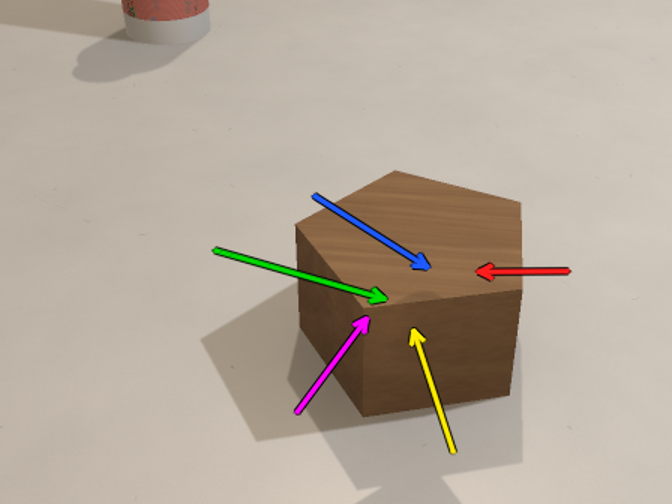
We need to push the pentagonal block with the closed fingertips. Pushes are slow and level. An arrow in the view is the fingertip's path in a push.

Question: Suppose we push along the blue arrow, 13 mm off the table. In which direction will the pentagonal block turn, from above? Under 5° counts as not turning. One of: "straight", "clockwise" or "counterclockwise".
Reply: clockwise
